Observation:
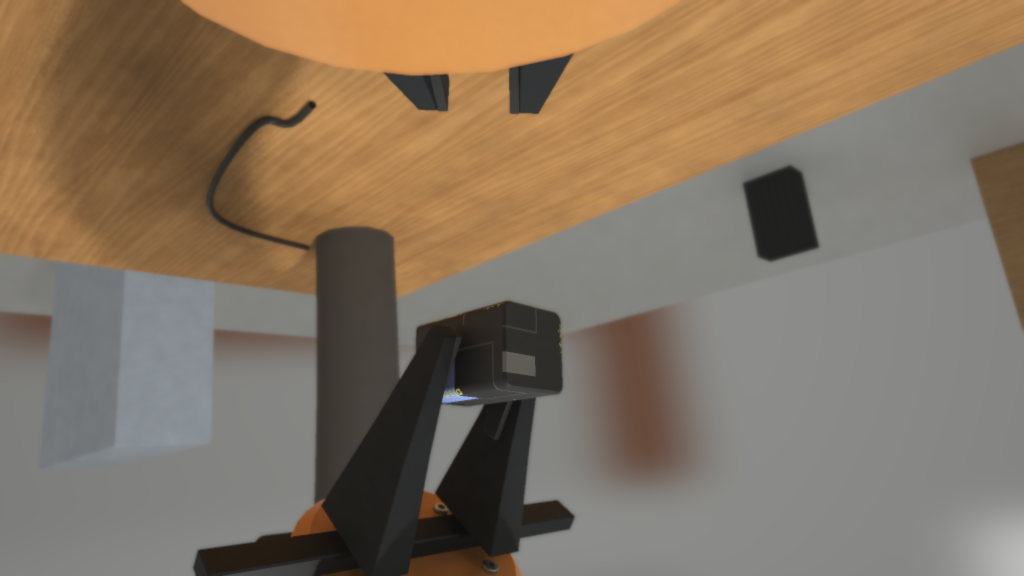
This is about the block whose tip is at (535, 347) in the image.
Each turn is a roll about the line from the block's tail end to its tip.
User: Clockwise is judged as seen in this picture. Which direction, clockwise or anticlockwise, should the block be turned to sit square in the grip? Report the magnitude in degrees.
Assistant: anticlockwise, 4°

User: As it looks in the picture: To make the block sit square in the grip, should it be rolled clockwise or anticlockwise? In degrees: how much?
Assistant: anticlockwise, 4°

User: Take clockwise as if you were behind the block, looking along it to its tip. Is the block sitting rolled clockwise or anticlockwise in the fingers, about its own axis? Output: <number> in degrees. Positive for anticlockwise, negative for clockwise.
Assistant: 4
